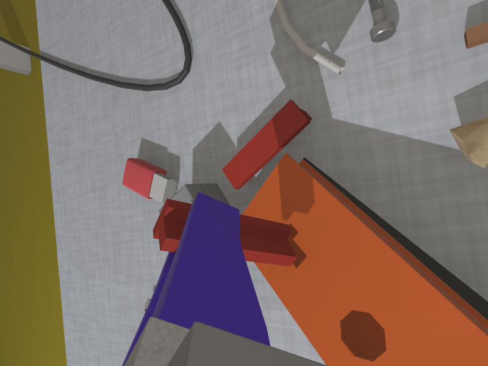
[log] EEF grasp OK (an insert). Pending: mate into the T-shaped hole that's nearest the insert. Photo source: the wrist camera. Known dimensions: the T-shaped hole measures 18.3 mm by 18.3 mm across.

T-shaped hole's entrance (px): [289, 247]
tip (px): [286, 248]
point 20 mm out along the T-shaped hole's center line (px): [265, 248]
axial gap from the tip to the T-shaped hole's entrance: 11 mm
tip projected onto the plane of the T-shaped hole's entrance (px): [299, 248]
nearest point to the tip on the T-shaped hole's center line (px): [276, 248]
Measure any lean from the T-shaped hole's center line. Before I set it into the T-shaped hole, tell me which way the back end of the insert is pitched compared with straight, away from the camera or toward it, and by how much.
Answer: Away from the camera by 15°
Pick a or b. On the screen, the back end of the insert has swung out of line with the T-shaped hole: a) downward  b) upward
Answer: b
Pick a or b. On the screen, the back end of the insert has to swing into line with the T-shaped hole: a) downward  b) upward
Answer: a
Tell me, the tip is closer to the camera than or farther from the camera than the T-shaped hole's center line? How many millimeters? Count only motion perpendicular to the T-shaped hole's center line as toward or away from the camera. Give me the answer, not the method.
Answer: closer, 5 mm
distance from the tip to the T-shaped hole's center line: 6 mm
